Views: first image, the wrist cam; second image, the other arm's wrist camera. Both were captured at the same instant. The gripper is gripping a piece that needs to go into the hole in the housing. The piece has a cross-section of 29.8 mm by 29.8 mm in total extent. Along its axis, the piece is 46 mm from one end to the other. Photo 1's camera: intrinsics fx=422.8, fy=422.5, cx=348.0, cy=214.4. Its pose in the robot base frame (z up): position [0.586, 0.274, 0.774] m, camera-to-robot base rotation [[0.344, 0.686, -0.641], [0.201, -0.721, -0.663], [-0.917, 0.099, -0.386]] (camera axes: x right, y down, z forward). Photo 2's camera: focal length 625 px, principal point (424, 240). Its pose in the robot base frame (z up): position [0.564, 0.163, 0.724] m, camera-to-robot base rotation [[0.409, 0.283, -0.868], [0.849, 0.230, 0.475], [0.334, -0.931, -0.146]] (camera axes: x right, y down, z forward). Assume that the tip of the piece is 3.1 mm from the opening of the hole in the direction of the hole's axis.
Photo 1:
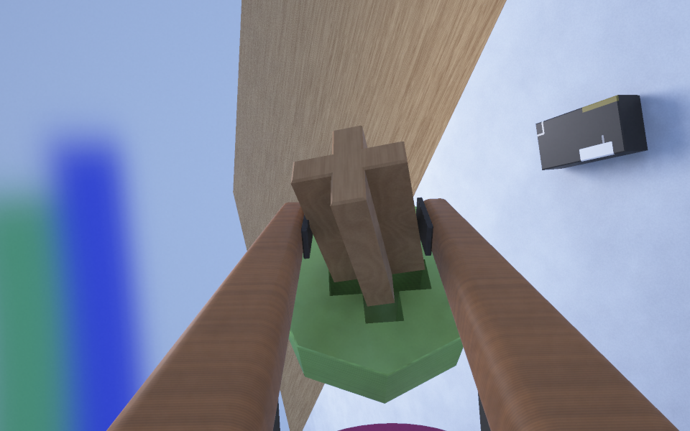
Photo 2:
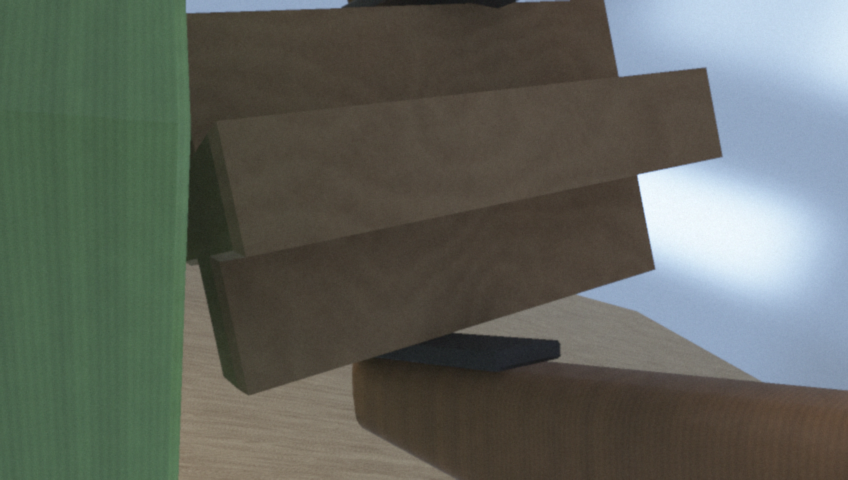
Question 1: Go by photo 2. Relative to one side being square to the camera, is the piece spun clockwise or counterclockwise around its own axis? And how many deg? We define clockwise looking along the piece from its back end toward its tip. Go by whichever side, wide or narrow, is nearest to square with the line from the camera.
clockwise, 4 degrees
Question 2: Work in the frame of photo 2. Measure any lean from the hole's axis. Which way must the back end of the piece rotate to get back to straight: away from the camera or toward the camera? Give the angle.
Toward the camera, 2°
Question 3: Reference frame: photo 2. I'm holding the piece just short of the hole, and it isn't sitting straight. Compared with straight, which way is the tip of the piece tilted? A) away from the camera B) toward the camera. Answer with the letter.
B
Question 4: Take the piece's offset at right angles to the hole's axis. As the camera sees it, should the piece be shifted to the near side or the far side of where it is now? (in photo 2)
the near side
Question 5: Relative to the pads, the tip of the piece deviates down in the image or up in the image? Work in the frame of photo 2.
down
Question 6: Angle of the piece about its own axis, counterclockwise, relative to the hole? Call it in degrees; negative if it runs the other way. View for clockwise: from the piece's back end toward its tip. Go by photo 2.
-3
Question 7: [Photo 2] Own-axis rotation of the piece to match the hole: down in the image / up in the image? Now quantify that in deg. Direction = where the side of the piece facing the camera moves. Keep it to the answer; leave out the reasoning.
down, 3 degrees
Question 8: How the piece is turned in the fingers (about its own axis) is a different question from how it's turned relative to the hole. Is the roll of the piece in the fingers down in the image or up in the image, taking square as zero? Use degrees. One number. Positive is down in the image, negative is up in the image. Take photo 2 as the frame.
0
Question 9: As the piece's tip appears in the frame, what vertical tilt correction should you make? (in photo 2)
Tip tilted up
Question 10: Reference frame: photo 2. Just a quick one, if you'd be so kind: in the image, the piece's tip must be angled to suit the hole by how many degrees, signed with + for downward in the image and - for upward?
-11°
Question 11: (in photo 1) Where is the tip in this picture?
(378, 266)
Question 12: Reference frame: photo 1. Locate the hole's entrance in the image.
(378, 277)
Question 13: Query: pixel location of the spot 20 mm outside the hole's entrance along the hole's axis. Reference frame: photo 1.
(380, 239)
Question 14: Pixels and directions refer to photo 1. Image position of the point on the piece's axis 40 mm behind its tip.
(352, 177)
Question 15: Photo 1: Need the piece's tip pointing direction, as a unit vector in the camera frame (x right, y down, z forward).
[0.22, 0.67, 0.70]
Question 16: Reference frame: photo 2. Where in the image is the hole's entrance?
(153, 211)
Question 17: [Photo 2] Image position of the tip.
(193, 213)
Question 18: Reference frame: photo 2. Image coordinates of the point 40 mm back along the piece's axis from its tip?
(566, 149)
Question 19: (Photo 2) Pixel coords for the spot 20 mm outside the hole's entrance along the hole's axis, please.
(392, 215)
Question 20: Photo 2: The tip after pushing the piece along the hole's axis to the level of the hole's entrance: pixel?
(152, 212)
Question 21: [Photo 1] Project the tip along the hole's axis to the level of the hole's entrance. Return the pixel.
(378, 271)
